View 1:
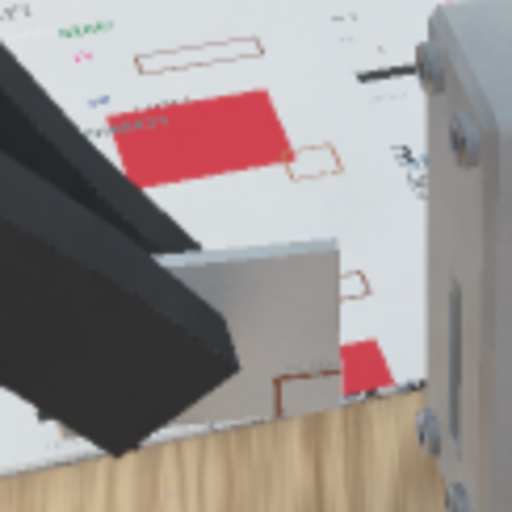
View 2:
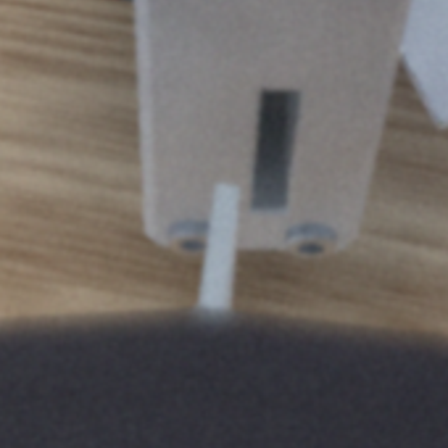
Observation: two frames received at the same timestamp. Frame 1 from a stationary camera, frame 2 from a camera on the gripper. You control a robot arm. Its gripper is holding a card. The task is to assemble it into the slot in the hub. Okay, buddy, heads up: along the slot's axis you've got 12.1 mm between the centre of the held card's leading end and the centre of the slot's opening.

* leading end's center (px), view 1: (339, 325)
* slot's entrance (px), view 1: (454, 366)
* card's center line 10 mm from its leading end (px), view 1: (250, 334)
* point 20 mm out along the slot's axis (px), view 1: (281, 399)
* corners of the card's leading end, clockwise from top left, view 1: (336, 237), (339, 249), (342, 408), (339, 395)
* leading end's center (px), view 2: (224, 242)
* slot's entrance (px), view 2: (274, 156)
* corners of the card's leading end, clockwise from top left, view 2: (216, 183), (239, 185), (231, 293), (211, 291)
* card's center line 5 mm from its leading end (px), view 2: (218, 289)
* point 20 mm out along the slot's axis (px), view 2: (272, 338)
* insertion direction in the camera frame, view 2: [0.02, -0.94, 0.33]
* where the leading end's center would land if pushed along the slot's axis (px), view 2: (227, 130)
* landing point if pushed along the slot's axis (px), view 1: (443, 306)

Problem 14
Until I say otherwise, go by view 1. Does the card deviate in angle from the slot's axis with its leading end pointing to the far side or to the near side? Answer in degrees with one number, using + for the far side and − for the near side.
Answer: -4

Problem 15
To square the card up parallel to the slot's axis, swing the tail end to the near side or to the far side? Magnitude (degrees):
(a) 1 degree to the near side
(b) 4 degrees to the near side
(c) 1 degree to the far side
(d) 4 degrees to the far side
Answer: b

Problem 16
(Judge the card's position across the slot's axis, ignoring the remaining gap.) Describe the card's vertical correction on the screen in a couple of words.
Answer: Move it down

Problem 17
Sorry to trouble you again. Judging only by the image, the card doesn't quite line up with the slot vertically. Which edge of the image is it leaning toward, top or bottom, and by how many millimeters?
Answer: Top, 7.0 mm

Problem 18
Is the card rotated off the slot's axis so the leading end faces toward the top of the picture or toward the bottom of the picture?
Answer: down

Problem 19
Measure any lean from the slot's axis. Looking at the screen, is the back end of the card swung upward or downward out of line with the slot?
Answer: upward

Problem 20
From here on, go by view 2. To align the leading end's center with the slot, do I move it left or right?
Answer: right

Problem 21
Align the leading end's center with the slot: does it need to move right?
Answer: yes
